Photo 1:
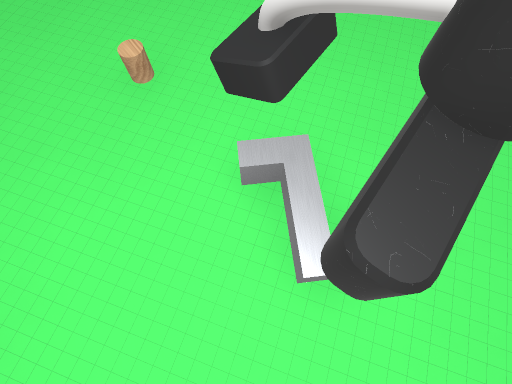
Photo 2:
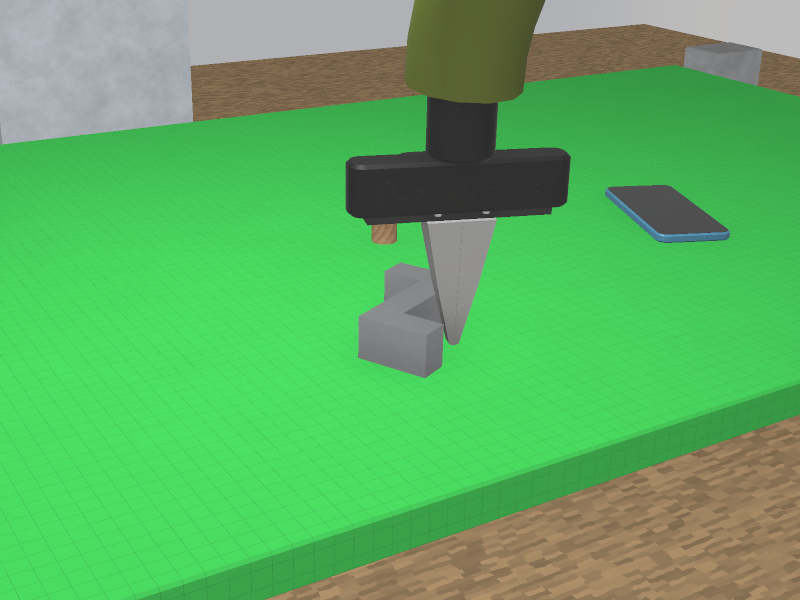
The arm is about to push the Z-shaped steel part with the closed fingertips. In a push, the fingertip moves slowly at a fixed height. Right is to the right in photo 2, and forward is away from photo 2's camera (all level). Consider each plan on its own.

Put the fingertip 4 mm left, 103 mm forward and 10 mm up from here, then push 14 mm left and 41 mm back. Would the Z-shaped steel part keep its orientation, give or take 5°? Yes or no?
Yes

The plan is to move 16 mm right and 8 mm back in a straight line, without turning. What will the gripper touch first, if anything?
Nothing

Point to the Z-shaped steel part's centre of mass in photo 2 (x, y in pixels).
(412, 316)

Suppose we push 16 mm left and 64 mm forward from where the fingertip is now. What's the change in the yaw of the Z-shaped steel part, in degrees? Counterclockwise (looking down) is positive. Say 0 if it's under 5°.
19

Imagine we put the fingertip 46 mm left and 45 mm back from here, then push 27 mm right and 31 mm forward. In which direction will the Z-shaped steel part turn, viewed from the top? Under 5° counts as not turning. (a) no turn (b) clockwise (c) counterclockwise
c

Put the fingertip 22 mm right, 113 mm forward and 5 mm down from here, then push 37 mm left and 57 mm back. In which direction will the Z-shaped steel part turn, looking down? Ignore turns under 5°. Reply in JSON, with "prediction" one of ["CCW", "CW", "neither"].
{"prediction": "neither"}
